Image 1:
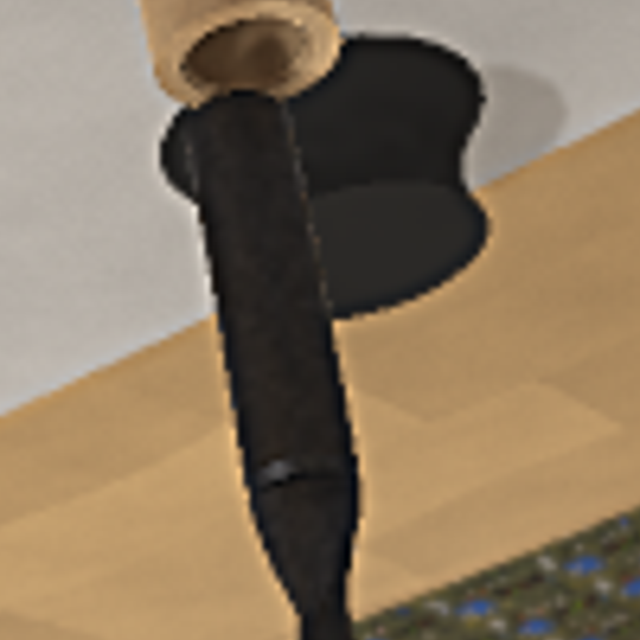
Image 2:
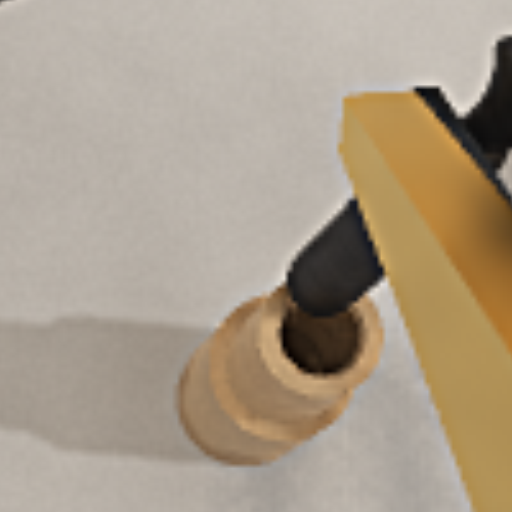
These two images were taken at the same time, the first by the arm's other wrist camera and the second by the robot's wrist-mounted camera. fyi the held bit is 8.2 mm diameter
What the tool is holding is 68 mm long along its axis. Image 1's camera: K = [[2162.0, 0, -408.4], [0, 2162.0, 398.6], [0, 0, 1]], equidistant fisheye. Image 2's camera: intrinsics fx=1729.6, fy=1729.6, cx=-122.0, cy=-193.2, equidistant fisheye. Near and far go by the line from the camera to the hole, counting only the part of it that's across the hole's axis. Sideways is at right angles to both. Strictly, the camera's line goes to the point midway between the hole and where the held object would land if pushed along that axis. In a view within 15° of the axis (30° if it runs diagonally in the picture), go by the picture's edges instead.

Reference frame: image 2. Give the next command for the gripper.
Move the held bit 5.4 mm down in the image. Then guide it straight in.
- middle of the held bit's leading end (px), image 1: [234, 113]
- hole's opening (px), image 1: [248, 57]
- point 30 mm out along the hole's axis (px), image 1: [333, 428]
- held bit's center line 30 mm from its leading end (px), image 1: [302, 481]
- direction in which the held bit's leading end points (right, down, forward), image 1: [-0.03, -0.90, 0.43]
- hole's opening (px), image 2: [321, 334]
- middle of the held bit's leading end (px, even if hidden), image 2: [320, 283]
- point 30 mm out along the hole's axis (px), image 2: [399, 266]
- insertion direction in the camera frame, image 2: [-0.01, 0.49, 0.87]
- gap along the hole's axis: 1.4 mm
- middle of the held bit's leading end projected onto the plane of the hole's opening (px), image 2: [317, 286]
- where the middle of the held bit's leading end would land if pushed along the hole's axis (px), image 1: [230, 98]
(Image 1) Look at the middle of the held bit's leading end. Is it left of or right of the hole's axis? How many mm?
left, 2.0 mm
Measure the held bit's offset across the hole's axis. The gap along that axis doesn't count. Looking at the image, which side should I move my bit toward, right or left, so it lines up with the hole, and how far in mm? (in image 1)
Right, 2.0 mm
